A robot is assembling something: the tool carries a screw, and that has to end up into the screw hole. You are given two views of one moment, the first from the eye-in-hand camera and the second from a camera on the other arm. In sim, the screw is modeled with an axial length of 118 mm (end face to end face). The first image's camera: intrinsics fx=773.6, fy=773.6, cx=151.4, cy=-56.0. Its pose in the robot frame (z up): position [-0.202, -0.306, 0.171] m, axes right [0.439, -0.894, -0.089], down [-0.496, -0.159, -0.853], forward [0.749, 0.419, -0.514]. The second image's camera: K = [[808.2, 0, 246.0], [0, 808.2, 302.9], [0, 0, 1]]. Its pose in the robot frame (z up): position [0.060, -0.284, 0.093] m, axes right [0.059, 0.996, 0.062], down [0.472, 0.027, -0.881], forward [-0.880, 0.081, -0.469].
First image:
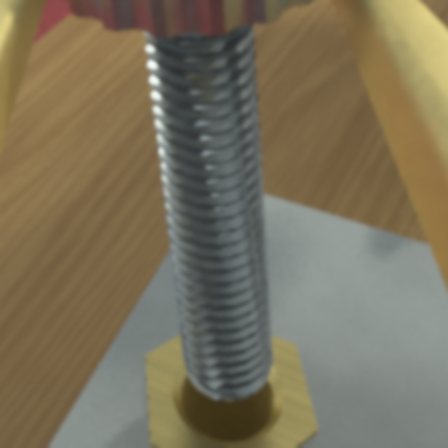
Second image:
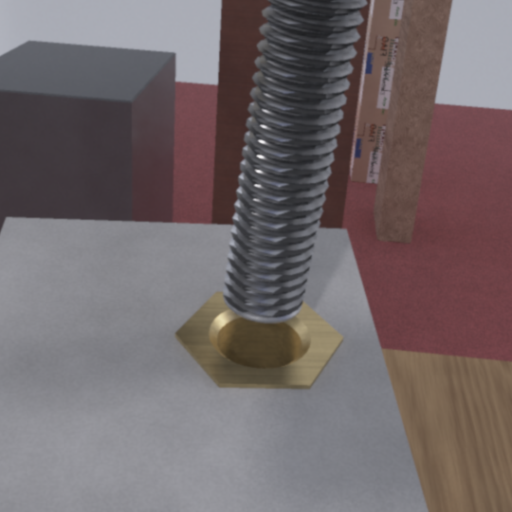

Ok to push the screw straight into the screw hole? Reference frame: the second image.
Not yet. Swing the screw's rear end 4° to the left and 2° nearer to the camera, pivoting on its tip. Then push it straight in.
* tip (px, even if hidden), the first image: (228, 361)
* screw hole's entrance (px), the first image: (227, 390)
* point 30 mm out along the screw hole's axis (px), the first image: (229, 294)
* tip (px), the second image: (262, 301)
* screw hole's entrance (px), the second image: (260, 335)
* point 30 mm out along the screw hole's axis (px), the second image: (270, 231)
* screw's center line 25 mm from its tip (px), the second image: (278, 209)
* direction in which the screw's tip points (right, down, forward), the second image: [-0.13, 0.82, 0.55]
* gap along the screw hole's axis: 10.0 mm
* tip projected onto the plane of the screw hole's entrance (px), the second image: (258, 334)
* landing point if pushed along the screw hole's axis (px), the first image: (227, 392)
